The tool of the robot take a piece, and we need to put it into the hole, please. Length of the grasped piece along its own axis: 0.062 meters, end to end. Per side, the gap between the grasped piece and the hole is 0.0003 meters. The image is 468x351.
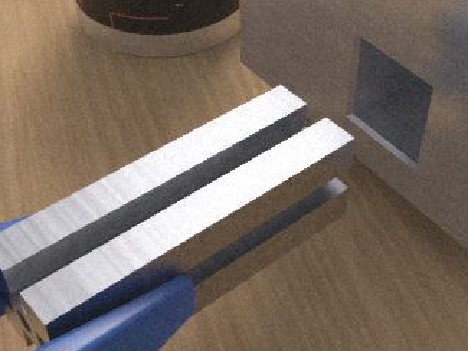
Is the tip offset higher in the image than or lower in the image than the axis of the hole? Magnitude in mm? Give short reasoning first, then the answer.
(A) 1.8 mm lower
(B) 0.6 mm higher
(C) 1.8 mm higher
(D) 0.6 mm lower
Tip at (313, 150), hole at (386, 103)
Gap along the axis ≈ 20.9 mm
Pushed straight in, it lands at (391, 110)
Its miss has a component of 8.8 px down in the image
Scale that way ≈ 4.84 px/mm
Offset = 8.8 / 4.84 = 1.8 mm
Answer: A

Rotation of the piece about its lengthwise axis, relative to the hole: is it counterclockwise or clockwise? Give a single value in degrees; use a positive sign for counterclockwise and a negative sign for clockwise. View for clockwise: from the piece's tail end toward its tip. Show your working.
Across its tip, its midline runs from (279, 124) to (349, 177)
Matched to the hole, that would run from (279, 124) to (349, 177)
So it's rolled about 0°
Answer: 0

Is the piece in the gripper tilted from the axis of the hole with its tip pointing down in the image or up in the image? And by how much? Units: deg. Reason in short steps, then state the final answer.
Tip at (313, 150)
50 mm back along its center line: (90, 282)
If it were straight, that would be at (80, 269)
The difference has a component of 15.5 px down in the image
At about 6.06 px/mm, that's 15.5 / 6.06 = 2.6 mm
Its tail end leans asin(2.6 / 50) = 3° that way, so its tip points up in the image
Answer: 3° up

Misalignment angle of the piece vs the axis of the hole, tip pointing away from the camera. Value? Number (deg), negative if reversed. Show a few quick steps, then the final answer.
If it were straight, the piece would be seen about 60° from end-on
It's seen about 58° from end-on
Its tail end leans 60 - 58 = 2° towards the camera, so its tip points away from the camera
Answer: 2
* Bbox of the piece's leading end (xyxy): [278, 85, 354, 214]
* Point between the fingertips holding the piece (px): (148, 250)
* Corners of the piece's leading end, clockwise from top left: (280, 85), (354, 138), (345, 214), (278, 160)
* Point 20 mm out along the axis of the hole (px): (311, 140)
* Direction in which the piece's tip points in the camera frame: [0.76, -0.44, 0.48]
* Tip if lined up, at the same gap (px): (307, 142)
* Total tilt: 4°
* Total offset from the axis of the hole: 1.9 mm
